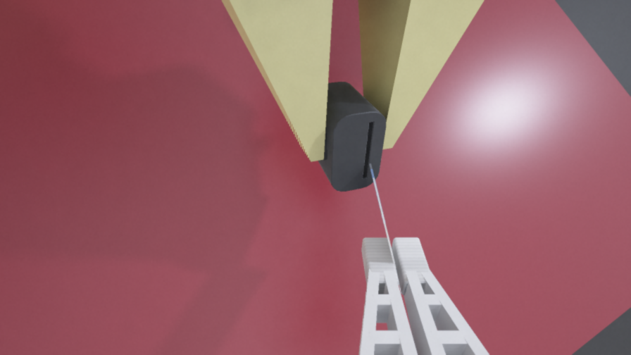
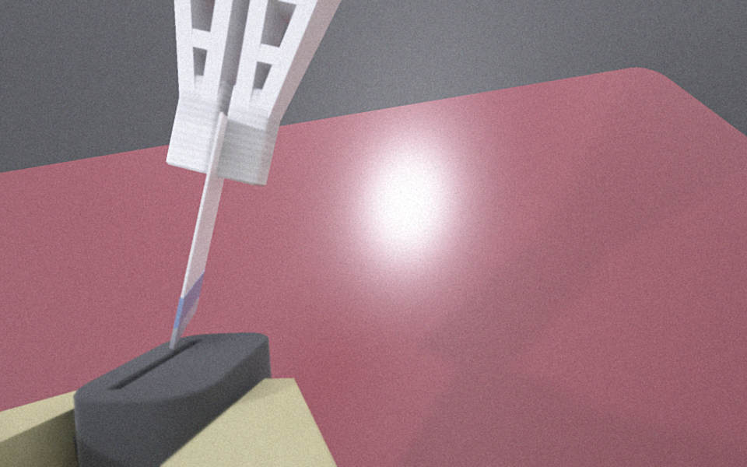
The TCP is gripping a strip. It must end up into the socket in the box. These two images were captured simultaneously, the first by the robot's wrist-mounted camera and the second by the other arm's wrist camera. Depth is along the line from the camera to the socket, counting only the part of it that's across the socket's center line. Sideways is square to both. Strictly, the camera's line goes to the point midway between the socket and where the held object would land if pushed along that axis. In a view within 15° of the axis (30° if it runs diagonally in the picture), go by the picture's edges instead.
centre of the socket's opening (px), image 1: [368, 152]
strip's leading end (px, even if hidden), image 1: [375, 186]
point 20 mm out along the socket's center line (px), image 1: [391, 180]
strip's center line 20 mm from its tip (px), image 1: [383, 218]
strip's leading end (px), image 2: [184, 326]
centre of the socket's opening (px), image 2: [161, 360]
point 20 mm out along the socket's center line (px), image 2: [153, 248]
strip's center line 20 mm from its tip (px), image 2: [203, 237]
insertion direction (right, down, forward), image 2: [0.06, 1.00, 0.04]
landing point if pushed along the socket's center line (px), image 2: [185, 335]
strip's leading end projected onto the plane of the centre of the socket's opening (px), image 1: [373, 184]

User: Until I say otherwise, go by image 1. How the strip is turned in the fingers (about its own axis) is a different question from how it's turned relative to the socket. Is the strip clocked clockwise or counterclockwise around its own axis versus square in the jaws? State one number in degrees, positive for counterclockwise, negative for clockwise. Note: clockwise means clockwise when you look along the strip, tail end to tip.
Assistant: 17

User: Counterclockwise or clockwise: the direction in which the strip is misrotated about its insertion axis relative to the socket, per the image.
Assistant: counterclockwise

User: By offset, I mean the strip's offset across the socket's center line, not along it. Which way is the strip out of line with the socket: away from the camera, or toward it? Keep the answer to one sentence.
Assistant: It is out of line away from the camera.

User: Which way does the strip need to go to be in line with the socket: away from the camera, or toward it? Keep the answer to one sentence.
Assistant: It needs to go toward the camera.

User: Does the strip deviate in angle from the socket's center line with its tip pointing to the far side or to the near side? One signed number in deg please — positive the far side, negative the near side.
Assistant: 11

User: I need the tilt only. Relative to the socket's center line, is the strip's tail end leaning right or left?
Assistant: left

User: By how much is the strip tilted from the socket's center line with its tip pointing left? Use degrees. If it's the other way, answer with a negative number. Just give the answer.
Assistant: -13
